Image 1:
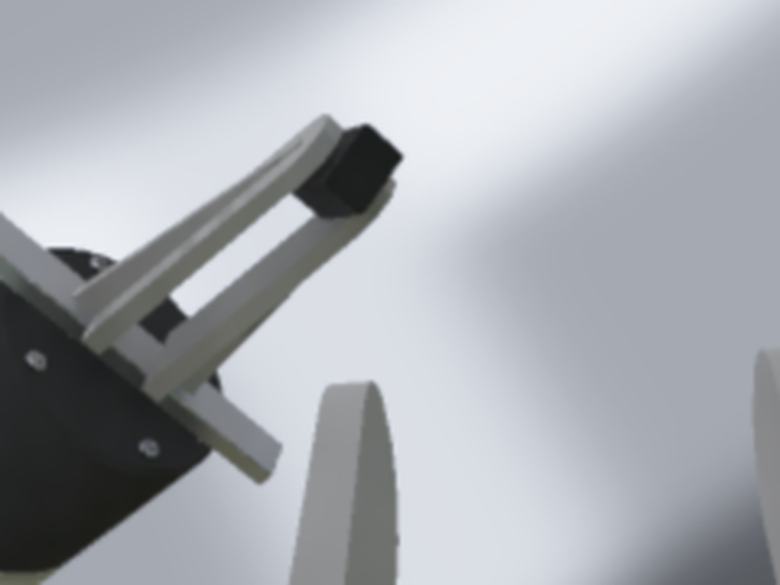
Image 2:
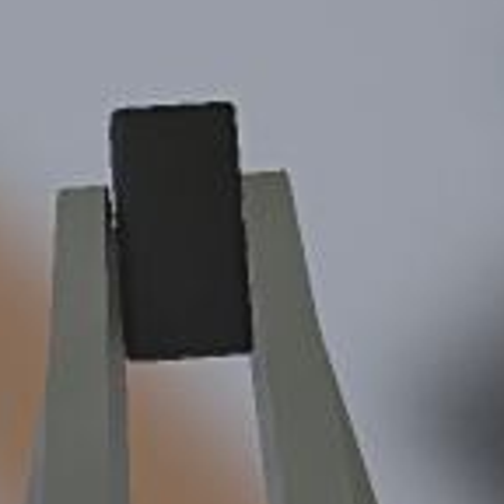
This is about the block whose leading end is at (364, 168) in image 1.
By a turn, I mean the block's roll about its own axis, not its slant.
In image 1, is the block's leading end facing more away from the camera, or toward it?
Toward
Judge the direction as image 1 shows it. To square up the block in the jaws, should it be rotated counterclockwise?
No
